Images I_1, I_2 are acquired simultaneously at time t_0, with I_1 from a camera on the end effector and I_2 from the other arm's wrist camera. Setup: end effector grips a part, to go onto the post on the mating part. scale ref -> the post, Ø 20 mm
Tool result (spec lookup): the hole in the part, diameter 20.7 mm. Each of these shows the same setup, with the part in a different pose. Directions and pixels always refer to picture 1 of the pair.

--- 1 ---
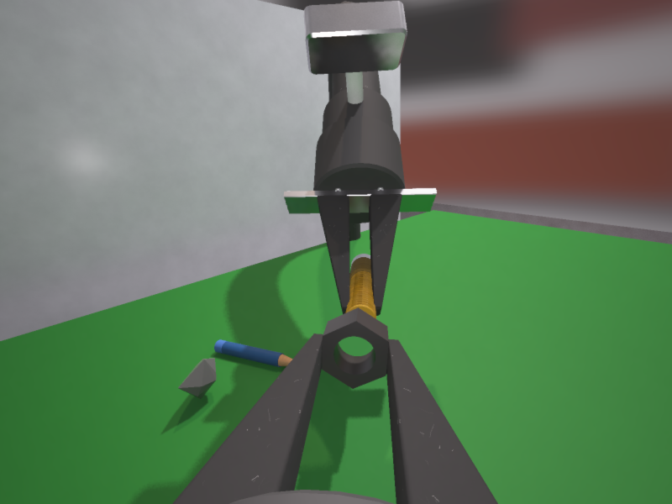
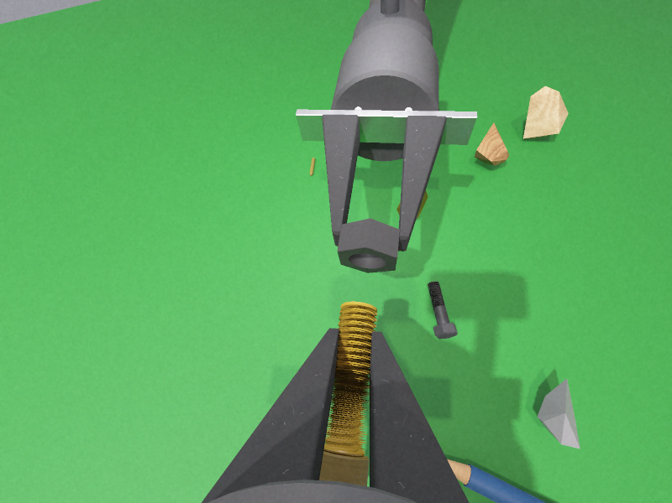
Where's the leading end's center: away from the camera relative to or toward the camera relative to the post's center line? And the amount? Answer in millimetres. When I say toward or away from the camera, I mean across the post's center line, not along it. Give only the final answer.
toward, 1.8 mm
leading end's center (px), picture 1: (356, 339)

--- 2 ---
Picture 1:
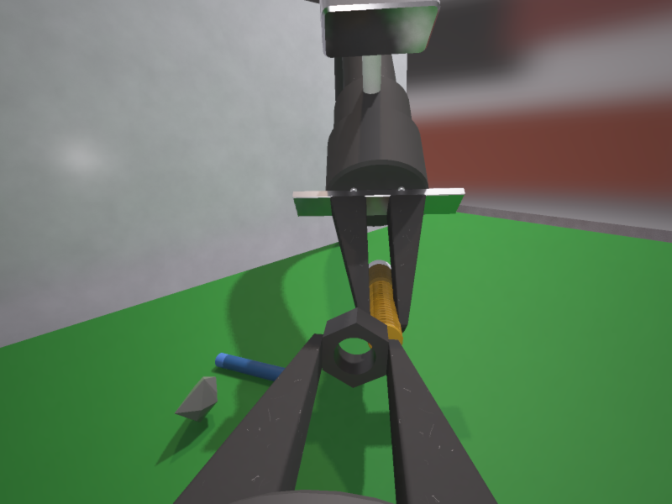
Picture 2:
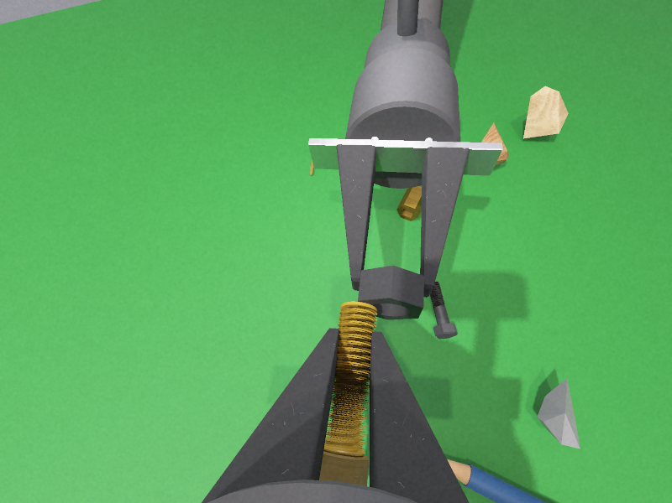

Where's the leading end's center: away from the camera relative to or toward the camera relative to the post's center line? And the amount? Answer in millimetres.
toward, 1.3 mm
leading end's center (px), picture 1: (356, 337)

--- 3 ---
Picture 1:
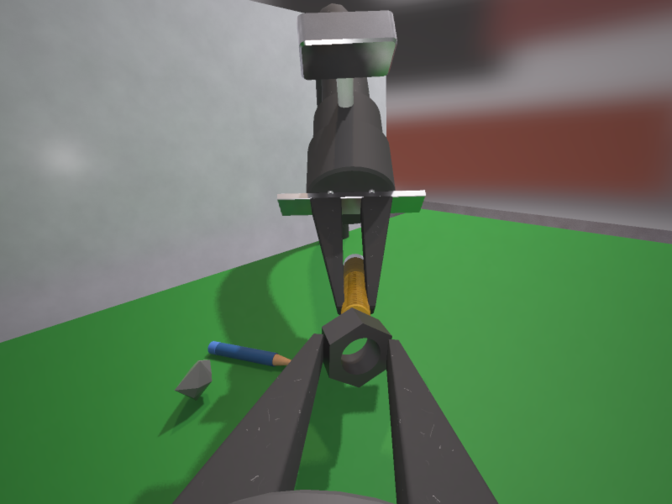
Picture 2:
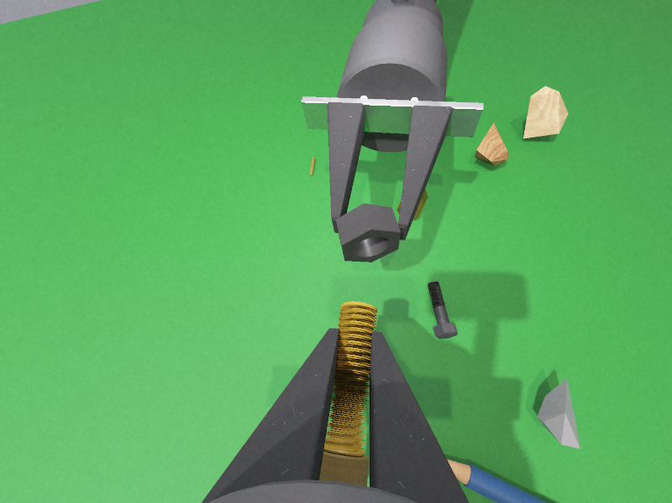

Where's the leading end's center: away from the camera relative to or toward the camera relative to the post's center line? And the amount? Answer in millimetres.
toward, 5.9 mm
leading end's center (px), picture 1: (350, 338)

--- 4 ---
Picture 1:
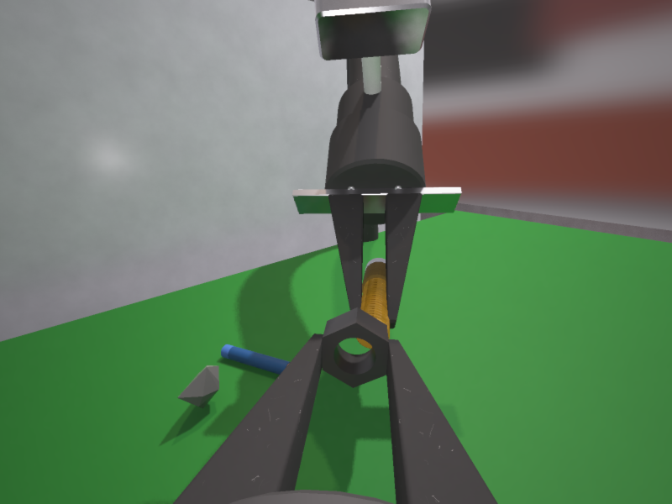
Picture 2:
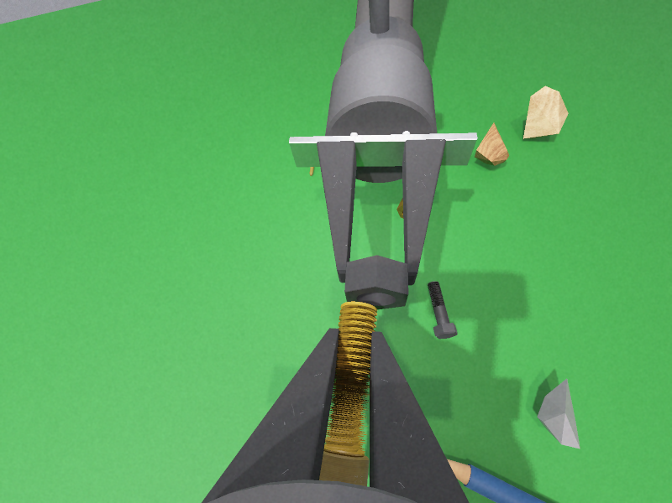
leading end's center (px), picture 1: (356, 337)
